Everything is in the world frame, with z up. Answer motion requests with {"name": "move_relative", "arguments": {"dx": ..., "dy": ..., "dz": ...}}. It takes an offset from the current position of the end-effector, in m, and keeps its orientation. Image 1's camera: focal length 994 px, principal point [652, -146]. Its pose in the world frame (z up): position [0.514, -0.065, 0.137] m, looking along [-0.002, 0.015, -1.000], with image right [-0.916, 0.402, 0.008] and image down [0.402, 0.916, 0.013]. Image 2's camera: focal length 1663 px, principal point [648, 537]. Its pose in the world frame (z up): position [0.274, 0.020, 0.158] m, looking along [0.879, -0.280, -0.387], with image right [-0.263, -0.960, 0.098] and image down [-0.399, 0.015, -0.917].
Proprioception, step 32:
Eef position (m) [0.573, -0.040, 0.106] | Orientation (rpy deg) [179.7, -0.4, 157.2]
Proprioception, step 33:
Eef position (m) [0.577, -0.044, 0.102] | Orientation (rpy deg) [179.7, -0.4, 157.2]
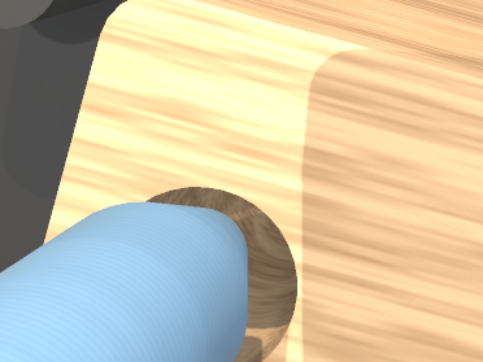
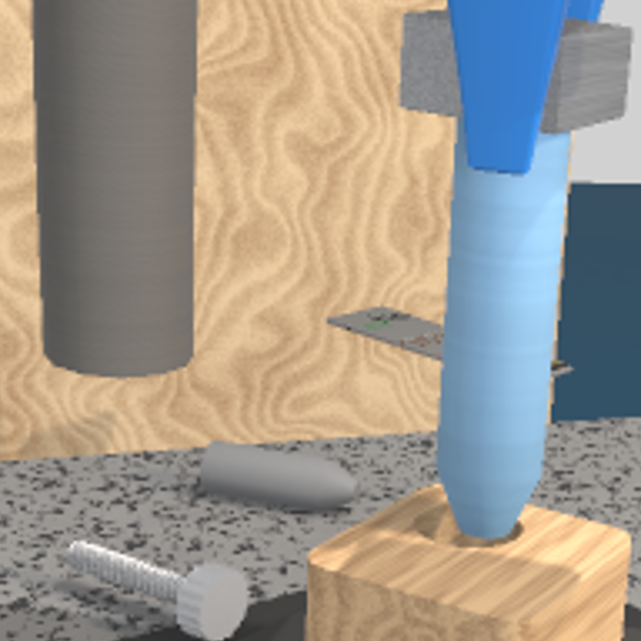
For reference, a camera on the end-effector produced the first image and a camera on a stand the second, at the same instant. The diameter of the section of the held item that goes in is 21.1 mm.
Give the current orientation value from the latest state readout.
[179.7, -0.4, 157.2]
